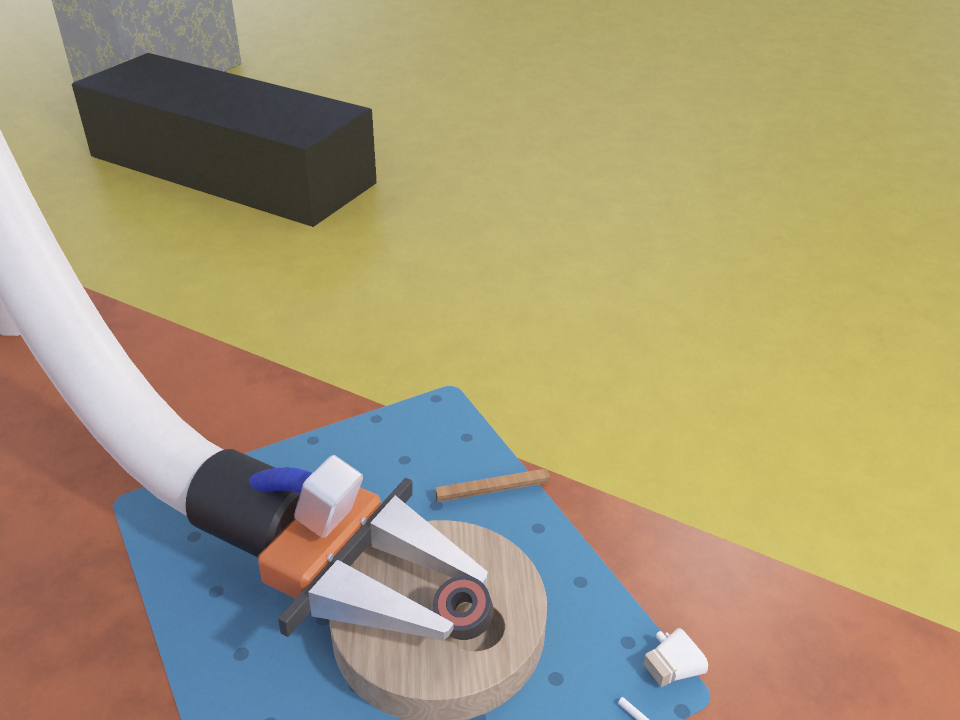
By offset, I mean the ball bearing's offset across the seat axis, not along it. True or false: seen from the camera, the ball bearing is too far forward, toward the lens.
False
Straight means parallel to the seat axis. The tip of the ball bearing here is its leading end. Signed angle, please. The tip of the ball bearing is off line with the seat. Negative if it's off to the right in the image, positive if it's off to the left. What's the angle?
-9°
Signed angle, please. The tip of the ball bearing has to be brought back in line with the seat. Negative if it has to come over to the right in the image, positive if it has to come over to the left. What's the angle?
9°
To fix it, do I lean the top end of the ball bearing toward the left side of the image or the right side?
Right side
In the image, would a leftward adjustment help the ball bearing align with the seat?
No
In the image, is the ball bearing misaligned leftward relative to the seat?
Yes
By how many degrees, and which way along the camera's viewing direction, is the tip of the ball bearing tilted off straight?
14° away from the camera
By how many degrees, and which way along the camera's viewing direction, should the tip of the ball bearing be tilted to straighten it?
14° toward the camera
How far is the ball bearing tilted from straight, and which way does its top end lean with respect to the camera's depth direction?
14 degrees, top end toward the camera
